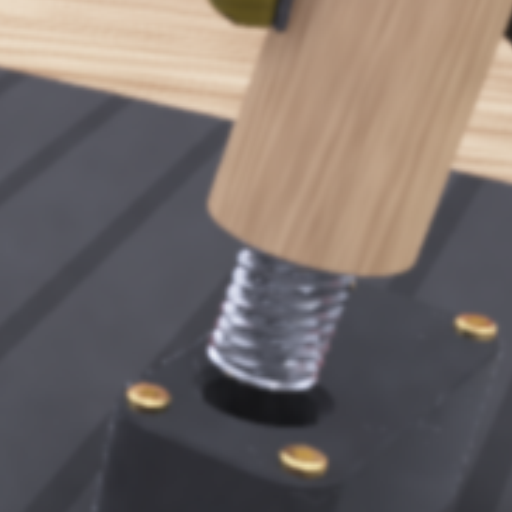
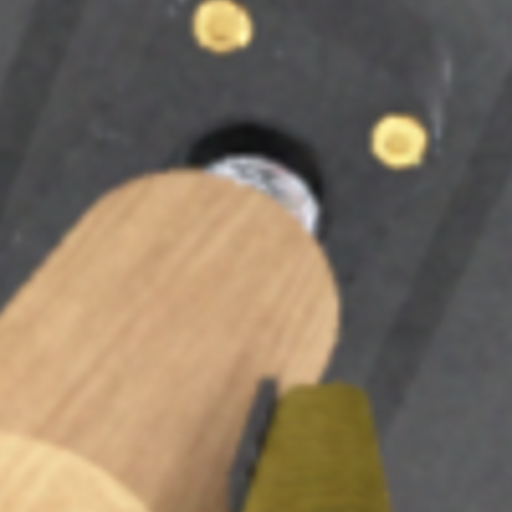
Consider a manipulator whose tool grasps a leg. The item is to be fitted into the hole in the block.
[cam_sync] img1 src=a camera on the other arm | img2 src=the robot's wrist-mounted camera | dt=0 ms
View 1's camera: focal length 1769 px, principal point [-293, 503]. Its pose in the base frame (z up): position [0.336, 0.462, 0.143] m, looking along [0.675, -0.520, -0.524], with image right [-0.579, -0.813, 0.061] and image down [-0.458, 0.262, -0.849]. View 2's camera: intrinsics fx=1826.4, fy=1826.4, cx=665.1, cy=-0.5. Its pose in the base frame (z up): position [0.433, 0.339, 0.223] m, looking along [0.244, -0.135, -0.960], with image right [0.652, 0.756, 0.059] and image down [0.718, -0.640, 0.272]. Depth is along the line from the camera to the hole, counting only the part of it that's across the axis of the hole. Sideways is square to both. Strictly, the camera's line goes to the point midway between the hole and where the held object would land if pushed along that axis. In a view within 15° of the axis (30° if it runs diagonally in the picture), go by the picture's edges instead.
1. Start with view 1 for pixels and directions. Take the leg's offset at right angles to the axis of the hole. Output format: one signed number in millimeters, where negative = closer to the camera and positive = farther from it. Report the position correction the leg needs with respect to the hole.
-1.1
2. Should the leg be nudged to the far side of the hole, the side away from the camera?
No
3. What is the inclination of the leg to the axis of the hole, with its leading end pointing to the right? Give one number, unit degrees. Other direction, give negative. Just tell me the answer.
-5
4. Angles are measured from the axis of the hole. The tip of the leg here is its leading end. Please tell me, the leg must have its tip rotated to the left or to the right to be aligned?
To the right.
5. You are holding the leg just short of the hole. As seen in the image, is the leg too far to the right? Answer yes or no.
No
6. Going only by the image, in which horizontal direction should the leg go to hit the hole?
Rightward
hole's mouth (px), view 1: [263, 393]
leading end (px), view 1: [260, 366]
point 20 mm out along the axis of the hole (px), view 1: [296, 265]
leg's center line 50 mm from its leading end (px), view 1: [385, 26]
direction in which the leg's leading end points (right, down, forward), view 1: [-0.15, 0.83, 0.53]
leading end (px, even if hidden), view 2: [251, 221]
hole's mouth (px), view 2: [247, 198]
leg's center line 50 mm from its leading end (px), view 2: [103, 445]
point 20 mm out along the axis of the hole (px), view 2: [215, 271]
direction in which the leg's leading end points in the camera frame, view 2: [0.04, -0.27, 0.96]
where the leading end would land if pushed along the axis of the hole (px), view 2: [256, 209]
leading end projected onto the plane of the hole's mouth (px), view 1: [254, 388]
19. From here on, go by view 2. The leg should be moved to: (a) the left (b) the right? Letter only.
a
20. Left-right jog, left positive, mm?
1.5 mm
